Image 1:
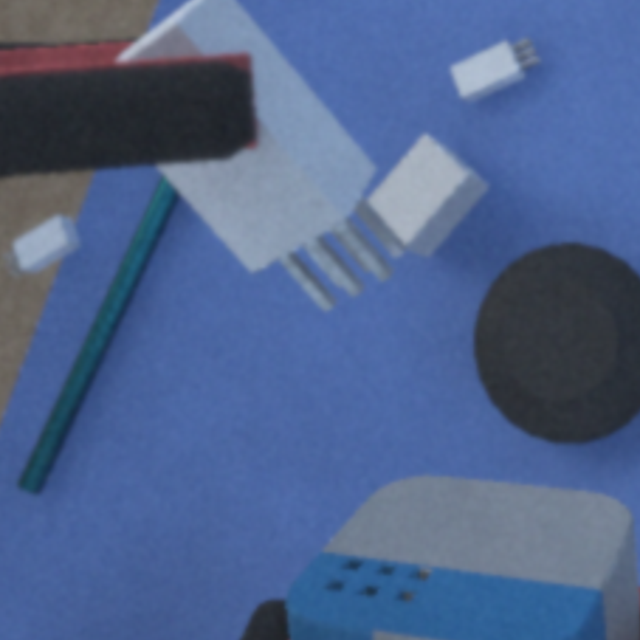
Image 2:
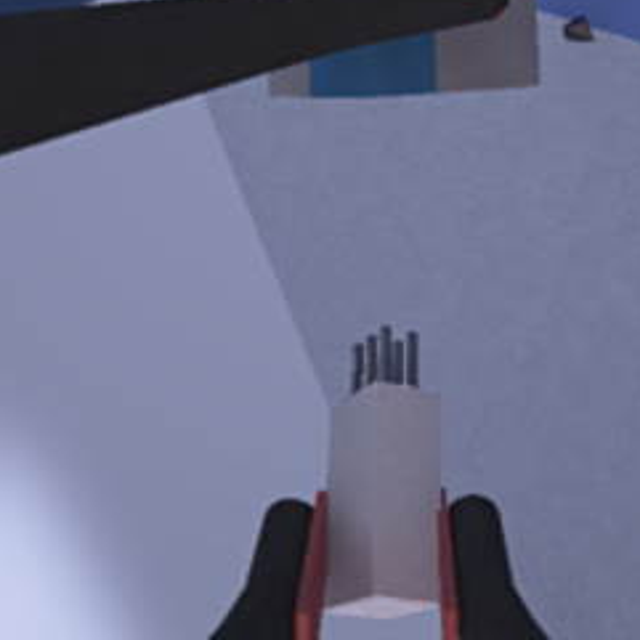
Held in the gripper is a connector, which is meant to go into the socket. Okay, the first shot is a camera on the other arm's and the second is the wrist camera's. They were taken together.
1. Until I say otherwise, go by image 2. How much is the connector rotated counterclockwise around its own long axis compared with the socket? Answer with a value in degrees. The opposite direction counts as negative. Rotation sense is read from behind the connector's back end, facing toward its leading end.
-1

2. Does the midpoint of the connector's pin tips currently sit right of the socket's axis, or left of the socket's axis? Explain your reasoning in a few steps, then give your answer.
Leading end at (384, 339), socket at (380, 94)
Gap along the axis ≈ 28.7 mm
Pushed straight in, it lands at (374, 94)
Its miss has a component of 6.0 px left
Scale that way ≈ 8.49 px/mm
Offset = 6.0 / 8.49 = 0.7 mm
So: left

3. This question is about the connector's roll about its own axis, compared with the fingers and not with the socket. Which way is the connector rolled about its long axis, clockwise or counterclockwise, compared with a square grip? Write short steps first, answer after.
Across its leading end, its midline runs from (367, 335) to (401, 342)
Square in the fingers, that would run from (365, 338) to (404, 339)
So it's rolled about 30° clockwise
So: clockwise

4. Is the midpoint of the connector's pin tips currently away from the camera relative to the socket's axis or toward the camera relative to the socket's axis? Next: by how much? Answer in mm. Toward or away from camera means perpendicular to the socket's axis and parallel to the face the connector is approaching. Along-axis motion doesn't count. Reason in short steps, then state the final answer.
Image 2: leading end at (384, 339), socket at (380, 94)
Image 1: leading end at (365, 279), socket at (378, 579)
Let g be the gap along the axis, d the offset away from image 2's camera, and s the offset to the right in image 2
s ≈ -0.7 mm
In image 2 it looks 28.6 mm out along the axis: 1.0 g - 0.04 d = 28.6
In image 1 it looks 1.6 mm across the axis (right is positive): 1.0 d + 0.02 s = 1.6
Solving: g = 28.7 mm, d = 1.6 mm
So: away, 1.6 mm

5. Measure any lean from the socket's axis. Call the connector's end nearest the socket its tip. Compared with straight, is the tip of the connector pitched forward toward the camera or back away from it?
The tip is pitched back away from the camera.

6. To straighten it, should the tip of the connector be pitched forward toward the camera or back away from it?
The tip should be pitched forward toward the camera.

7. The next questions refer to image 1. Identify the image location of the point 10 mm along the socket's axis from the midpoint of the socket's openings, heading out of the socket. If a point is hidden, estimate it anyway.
(367, 476)

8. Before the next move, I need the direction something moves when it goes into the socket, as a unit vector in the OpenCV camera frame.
[0.08, 0.99, 0.14]

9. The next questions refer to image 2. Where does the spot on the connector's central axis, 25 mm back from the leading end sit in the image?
(381, 574)

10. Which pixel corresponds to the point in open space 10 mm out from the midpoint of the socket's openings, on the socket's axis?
(384, 180)

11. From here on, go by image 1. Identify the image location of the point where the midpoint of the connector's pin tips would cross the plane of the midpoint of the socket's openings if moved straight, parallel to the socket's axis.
(395, 580)
